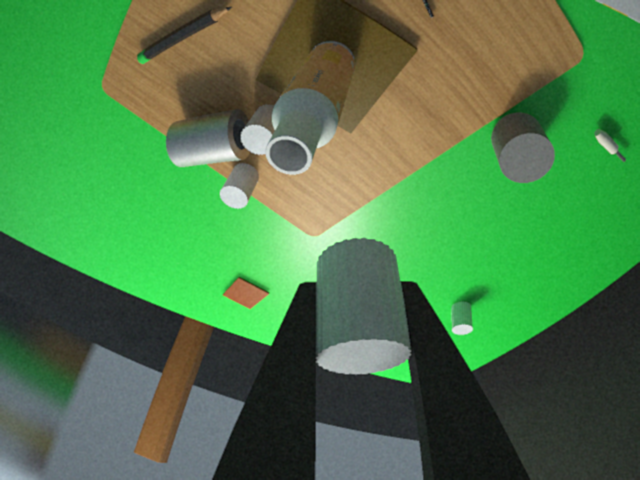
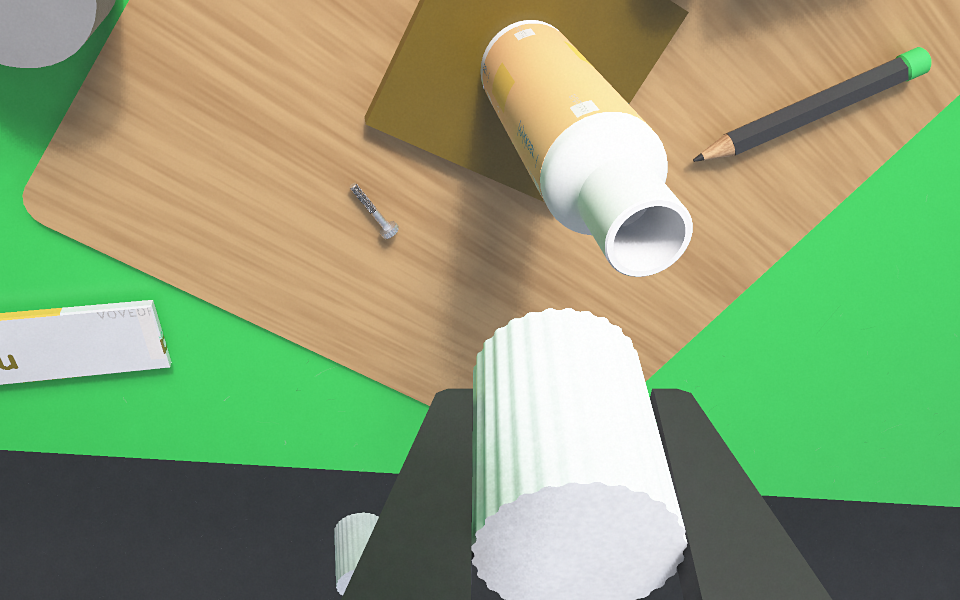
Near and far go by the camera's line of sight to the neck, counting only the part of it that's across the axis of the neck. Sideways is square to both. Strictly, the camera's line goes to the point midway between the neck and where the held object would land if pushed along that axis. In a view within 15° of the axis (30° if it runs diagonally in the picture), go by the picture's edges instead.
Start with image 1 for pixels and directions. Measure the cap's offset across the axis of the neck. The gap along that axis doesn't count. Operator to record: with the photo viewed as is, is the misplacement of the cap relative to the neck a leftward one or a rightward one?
Rightward
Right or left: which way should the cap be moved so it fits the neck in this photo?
left
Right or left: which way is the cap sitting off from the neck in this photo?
right
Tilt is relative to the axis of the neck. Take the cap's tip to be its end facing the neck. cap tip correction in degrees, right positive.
10
